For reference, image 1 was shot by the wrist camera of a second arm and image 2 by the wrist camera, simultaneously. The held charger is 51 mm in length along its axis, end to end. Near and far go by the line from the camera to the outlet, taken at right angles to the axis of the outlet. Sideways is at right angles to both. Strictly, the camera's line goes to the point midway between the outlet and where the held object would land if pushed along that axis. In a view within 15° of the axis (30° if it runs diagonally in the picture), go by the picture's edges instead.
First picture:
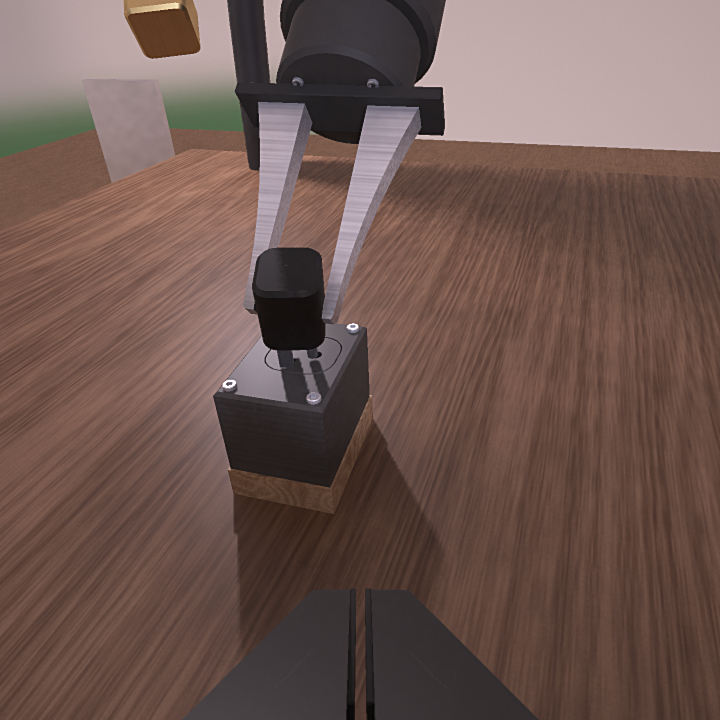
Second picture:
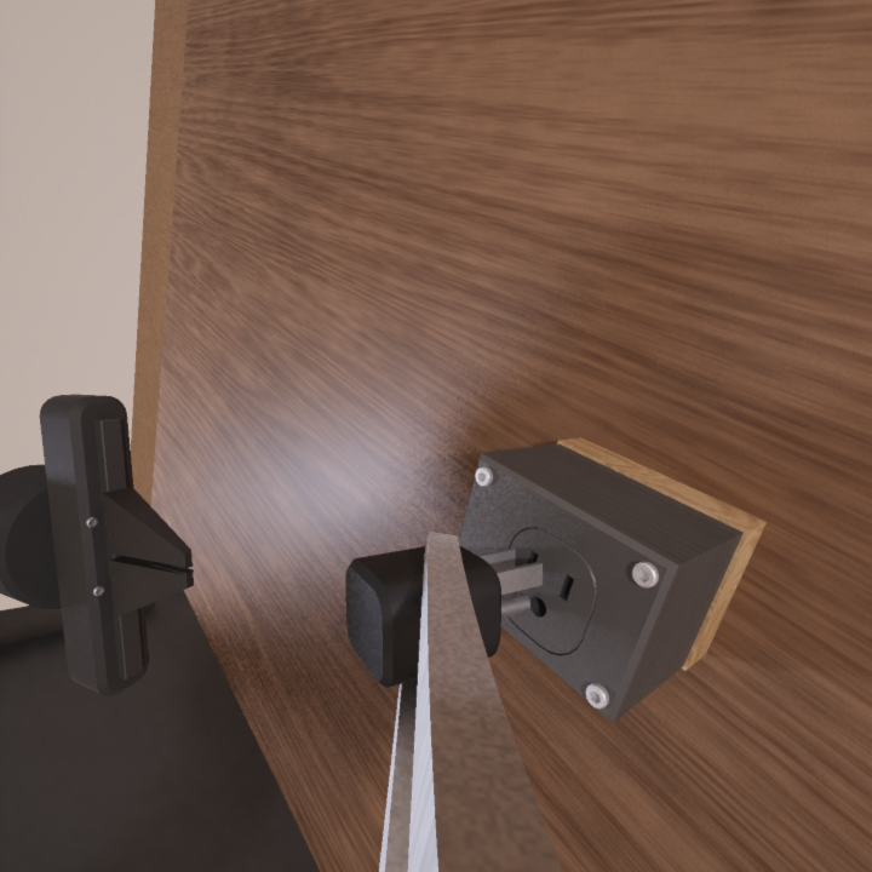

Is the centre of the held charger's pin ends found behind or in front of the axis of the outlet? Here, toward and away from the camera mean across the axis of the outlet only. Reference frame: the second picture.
behind

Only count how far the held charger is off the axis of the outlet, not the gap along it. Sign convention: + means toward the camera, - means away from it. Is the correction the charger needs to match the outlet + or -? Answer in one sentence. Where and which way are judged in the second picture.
The correction is +.

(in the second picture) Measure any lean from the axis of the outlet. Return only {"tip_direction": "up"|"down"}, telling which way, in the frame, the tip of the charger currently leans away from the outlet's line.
{"tip_direction": "down"}

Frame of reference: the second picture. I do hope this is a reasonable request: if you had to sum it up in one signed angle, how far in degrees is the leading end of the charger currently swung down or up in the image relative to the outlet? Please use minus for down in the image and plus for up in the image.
-7°

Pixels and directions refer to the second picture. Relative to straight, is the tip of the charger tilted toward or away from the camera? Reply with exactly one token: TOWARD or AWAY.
TOWARD

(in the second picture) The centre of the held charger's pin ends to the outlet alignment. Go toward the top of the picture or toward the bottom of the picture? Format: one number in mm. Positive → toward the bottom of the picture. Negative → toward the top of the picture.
4

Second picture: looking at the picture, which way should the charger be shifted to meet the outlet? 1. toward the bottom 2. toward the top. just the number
1

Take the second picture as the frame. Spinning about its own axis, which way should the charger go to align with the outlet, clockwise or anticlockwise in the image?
It should go clockwise.

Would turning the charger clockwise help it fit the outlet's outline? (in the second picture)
Yes.
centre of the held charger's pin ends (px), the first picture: (299, 355)
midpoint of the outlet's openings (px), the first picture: (303, 353)
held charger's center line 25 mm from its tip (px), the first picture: (294, 316)
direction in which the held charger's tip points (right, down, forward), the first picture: [0.01, 0.67, 0.75]
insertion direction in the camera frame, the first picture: [0.04, 0.83, 0.56]
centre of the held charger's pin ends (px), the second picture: (527, 582)
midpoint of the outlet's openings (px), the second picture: (543, 590)
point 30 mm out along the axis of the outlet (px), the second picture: (470, 620)
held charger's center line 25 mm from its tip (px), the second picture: (452, 600)
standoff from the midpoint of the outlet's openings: 2 mm
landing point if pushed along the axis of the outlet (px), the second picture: (530, 581)
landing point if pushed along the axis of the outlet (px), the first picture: (300, 359)

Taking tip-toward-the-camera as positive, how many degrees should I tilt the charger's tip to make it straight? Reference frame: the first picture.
14 degrees
